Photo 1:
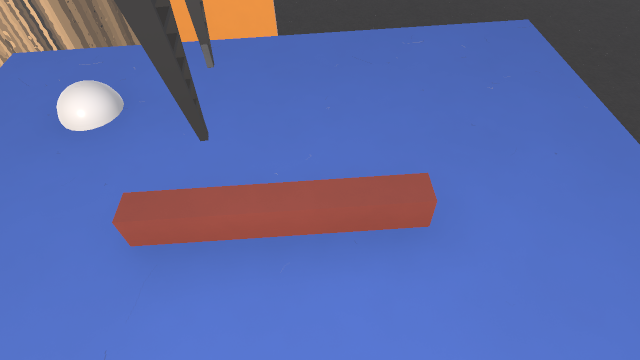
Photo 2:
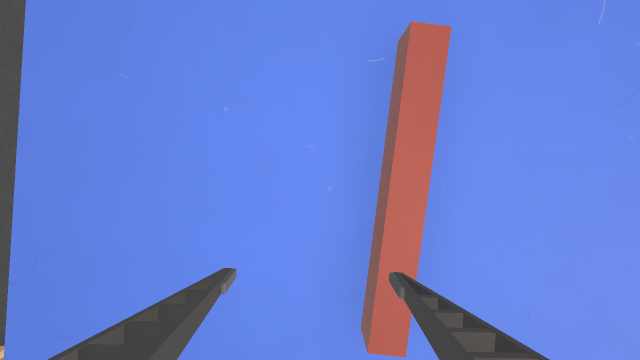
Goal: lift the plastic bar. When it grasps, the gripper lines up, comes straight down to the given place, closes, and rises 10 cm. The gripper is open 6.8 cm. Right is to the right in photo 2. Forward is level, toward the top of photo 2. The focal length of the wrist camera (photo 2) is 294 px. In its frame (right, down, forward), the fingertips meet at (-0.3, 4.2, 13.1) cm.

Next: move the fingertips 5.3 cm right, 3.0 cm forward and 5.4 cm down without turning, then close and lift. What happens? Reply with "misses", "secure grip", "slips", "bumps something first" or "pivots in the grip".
secure grip
